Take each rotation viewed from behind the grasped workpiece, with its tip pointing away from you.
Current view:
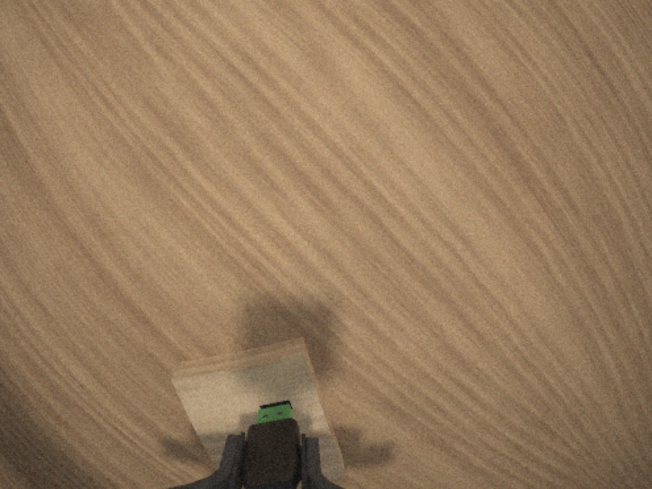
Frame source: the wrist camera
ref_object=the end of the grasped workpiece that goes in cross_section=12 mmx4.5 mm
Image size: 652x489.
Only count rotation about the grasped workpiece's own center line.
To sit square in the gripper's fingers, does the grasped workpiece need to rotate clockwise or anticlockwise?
clockwise
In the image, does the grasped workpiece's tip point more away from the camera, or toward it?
away
